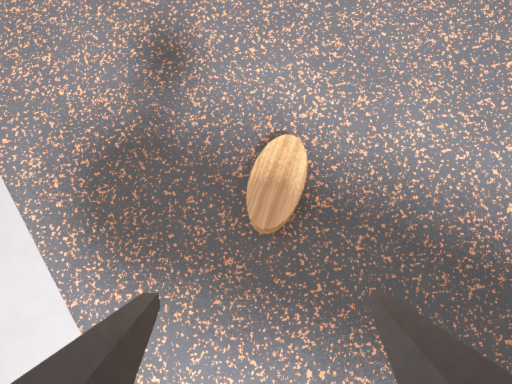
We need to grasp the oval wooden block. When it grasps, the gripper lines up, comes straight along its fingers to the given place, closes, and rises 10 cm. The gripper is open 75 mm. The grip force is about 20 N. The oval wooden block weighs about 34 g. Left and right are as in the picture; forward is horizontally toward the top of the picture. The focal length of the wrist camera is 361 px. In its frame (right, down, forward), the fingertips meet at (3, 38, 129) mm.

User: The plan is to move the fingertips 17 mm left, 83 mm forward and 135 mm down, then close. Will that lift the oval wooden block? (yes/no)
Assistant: no

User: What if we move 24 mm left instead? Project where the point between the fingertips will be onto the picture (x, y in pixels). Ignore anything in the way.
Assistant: (197, 299)

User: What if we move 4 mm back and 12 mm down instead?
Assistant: (264, 310)

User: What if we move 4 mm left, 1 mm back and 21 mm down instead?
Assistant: (253, 299)

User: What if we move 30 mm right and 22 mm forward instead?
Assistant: (344, 237)

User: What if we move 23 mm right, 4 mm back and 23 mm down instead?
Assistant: (320, 307)

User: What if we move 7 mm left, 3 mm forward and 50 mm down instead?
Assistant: (250, 290)
